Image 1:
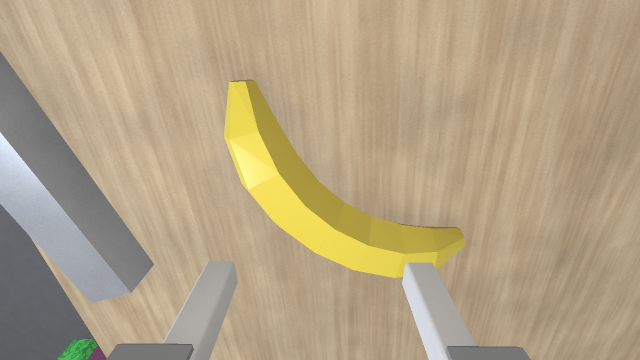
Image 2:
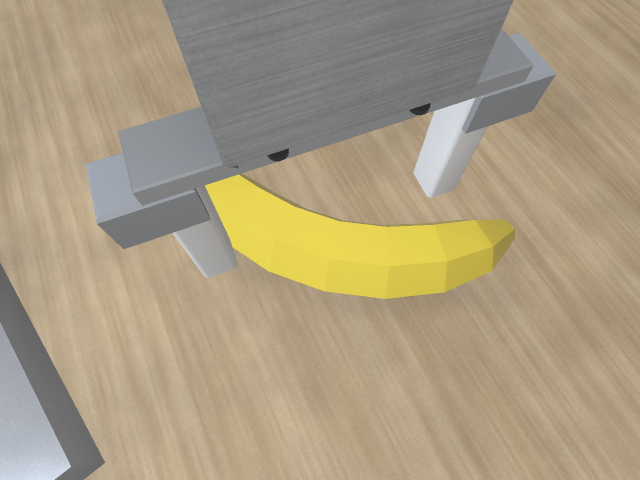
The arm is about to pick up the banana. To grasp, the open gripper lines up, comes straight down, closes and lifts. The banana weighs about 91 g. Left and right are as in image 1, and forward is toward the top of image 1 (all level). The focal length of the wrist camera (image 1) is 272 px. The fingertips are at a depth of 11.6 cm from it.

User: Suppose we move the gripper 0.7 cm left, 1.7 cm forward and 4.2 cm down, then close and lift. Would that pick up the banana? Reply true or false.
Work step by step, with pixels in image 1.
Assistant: Open fingertips: (241, 192) and (372, 193)
Their height above the table: 0.9 cm
Way in: clear.
The fingers overlap it by 2.1 cm from their tips.
Width at the pads: 5.5 cm
Once gripped, the pads press on it head-on.
Weight: about 91 g
Center of mass: (333, 212), 2.0 cm horizontally from the middle of where it's gripped
The pads can hold that.
Answer: true

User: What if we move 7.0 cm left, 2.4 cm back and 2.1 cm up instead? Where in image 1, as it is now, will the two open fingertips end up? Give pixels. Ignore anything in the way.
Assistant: (51, 357) and (232, 359)

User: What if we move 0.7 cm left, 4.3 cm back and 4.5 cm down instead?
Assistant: (253, 272) and (364, 273)

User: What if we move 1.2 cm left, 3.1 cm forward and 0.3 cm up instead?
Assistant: (190, 213) and (382, 215)

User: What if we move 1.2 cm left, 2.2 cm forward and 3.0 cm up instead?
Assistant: (156, 288) and (399, 290)

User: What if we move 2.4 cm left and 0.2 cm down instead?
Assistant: (181, 269) and (345, 271)

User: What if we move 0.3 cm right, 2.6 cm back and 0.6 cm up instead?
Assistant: (247, 327) and (406, 328)
